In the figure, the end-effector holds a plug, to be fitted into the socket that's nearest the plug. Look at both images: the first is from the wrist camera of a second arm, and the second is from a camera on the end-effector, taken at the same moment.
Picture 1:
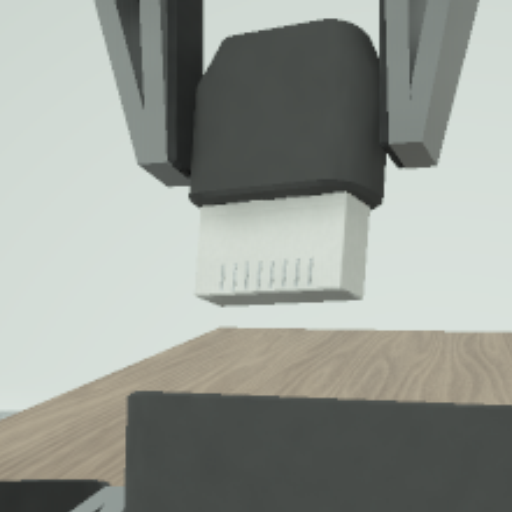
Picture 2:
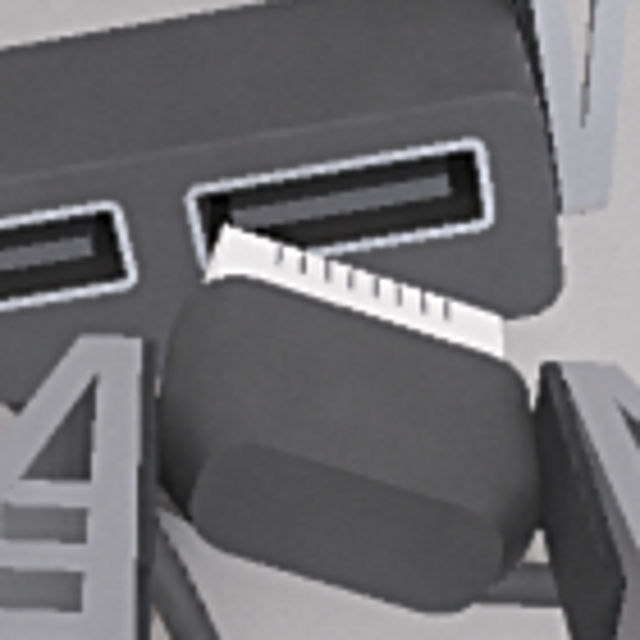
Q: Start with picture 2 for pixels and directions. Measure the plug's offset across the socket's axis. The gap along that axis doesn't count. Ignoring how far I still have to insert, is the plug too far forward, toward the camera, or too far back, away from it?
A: It's too far back.

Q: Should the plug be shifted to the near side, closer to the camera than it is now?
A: Yes

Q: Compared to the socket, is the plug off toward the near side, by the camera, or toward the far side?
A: Toward the far side, 2 mm.

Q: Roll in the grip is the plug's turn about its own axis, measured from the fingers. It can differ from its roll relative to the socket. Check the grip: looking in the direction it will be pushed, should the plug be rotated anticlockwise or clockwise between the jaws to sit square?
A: It should be rotated anticlockwise between the jaws.

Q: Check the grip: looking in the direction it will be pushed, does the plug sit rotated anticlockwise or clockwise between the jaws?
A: It sits rotated clockwise between the jaws.

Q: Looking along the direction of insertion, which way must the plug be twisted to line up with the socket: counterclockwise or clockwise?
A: counterclockwise

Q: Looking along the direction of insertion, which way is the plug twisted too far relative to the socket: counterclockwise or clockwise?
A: clockwise

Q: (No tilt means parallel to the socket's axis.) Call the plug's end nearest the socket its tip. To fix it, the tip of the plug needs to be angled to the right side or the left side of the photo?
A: It needs to be angled to the left side.

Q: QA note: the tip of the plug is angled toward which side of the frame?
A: Right
